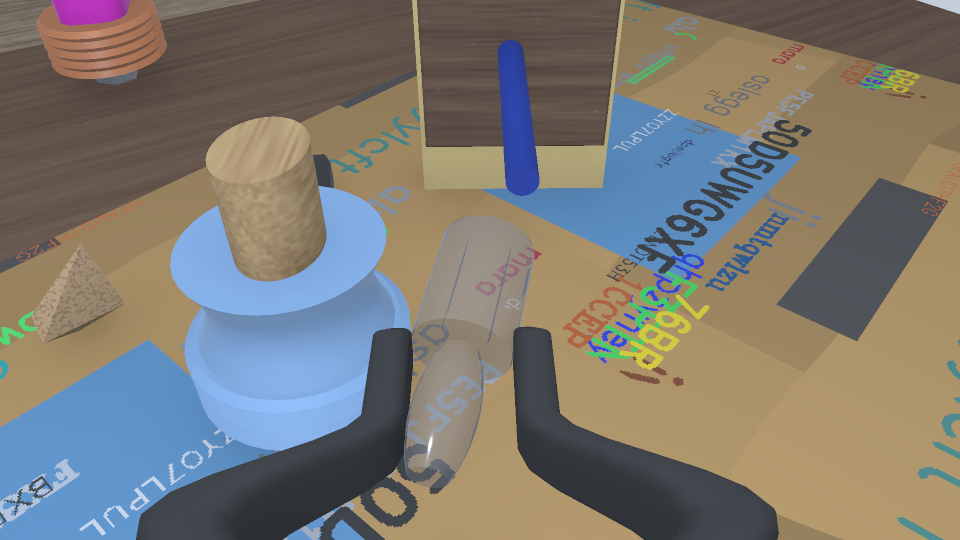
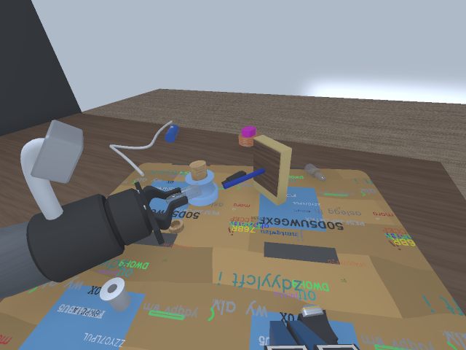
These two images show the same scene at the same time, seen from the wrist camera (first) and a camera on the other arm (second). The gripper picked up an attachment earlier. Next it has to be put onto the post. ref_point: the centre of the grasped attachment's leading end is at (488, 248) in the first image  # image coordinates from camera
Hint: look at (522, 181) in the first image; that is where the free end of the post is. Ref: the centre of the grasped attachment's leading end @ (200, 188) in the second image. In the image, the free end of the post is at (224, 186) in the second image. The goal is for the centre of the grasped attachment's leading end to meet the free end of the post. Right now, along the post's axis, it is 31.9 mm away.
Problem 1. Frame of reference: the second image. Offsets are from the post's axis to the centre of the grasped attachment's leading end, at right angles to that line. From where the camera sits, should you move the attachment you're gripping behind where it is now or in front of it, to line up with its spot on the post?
In front

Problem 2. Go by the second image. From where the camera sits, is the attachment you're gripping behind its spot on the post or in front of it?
Behind

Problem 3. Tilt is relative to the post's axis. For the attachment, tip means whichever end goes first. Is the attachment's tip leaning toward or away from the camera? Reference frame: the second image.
It's leaning toward the camera.

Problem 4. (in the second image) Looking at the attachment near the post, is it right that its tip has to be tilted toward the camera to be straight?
No

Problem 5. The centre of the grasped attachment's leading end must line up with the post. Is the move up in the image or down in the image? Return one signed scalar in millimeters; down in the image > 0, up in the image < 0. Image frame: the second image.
10
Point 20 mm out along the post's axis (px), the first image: (527, 236)
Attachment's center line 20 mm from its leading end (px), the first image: (465, 335)
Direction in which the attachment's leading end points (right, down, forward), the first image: [0.20, -0.74, 0.65]
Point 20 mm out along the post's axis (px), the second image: (211, 192)
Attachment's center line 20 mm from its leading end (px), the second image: (185, 194)
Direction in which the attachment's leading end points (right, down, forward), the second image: [0.92, -0.35, 0.18]
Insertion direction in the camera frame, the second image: [0.84, -0.33, 0.42]
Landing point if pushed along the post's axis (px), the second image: (220, 180)
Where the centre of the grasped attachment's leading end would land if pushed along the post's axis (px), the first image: (486, 156)
